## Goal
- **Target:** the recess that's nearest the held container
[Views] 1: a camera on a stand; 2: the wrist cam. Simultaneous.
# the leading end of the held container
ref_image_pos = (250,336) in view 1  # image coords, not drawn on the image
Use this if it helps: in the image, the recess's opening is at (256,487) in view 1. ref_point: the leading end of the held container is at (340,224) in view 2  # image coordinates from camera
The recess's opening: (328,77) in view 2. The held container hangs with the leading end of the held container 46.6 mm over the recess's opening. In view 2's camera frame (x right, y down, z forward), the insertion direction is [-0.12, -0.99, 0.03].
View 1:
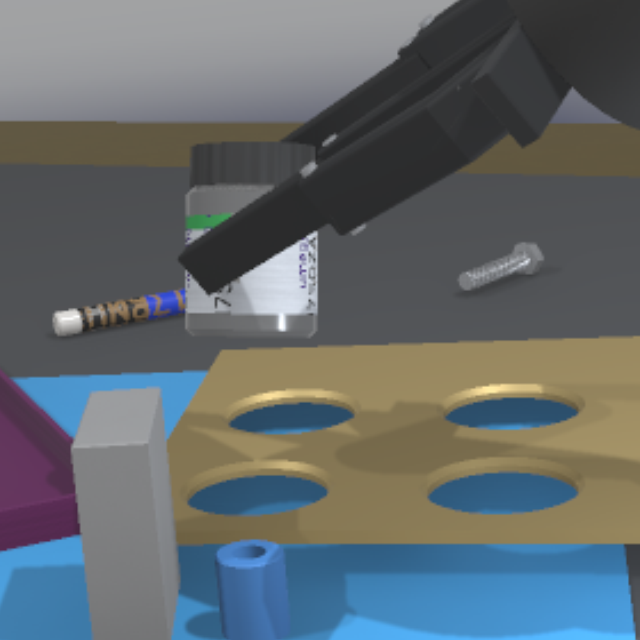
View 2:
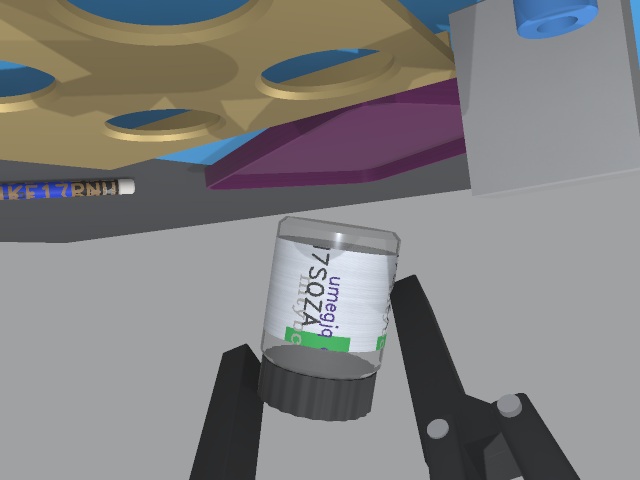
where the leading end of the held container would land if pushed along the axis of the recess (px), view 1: (264,485)
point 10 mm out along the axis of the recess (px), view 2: (332,108)
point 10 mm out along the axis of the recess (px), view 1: (253,455)
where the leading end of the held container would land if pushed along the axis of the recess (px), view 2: (322,76)

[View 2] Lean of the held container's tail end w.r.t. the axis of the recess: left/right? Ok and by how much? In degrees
left, 16 deg

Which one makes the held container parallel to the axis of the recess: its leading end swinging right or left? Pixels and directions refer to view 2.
left
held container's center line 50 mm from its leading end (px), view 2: (316,381)
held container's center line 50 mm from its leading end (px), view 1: (252,165)

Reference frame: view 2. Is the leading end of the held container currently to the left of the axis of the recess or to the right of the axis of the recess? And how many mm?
left, 1.7 mm

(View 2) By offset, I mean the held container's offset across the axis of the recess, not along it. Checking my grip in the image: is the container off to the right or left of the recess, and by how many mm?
Left, 1.7 mm

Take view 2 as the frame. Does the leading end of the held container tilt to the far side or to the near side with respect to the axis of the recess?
near side
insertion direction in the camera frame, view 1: [0.12, 0.97, 0.23]
